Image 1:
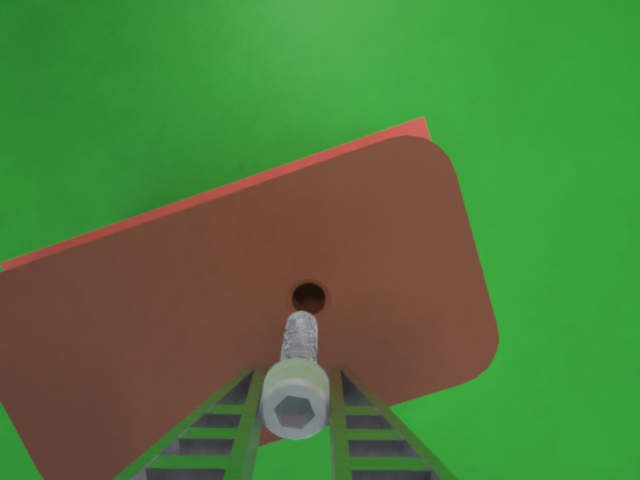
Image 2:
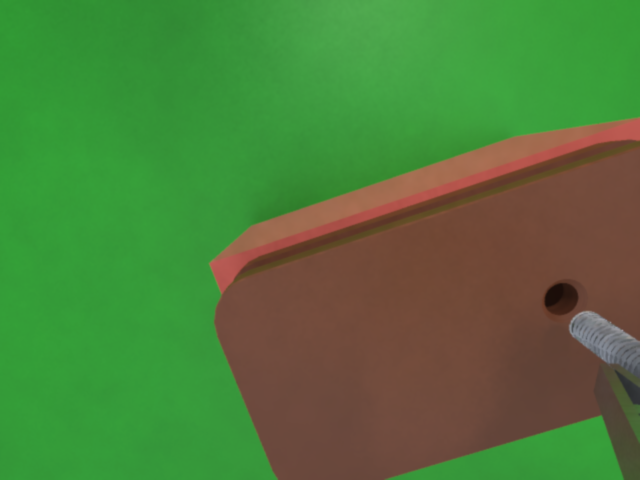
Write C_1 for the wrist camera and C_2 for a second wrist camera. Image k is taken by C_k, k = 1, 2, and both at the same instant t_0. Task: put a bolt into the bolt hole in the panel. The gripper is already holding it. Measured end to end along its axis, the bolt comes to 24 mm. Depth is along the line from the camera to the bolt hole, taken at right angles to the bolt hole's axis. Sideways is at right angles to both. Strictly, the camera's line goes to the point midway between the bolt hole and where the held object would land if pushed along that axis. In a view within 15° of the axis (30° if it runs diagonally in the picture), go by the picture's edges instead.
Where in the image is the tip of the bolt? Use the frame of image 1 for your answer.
(301, 324)
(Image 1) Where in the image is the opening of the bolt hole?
(308, 301)
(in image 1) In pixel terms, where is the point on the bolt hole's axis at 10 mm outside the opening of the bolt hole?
(307, 319)
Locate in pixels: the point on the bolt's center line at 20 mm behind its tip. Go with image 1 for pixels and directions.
(296, 392)
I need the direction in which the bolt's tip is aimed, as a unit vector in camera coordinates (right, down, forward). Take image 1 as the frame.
[-0.01, -0.26, 0.97]
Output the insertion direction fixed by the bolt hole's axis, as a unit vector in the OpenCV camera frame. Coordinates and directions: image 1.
[0.00, -0.18, 0.98]
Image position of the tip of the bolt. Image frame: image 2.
(584, 324)
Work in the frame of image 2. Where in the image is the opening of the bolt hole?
(564, 301)
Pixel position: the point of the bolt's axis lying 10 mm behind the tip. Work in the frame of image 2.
(624, 353)
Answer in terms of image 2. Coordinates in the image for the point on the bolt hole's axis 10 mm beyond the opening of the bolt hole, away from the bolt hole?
(598, 319)
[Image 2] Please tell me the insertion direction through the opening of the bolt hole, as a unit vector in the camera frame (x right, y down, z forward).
[0.00, -0.18, 0.98]
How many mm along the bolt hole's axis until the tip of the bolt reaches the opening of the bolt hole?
8.1 mm
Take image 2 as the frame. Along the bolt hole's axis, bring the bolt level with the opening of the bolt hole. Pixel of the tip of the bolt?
(558, 309)
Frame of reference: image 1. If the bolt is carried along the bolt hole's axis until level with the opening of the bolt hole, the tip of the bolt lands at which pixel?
(303, 309)
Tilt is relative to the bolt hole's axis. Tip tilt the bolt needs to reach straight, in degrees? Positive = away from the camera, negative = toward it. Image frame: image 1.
+4°
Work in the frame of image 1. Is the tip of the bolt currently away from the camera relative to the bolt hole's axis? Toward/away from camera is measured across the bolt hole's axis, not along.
yes
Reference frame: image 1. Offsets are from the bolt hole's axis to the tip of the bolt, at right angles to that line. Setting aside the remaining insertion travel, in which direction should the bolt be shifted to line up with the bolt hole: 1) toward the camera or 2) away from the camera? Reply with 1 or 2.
1
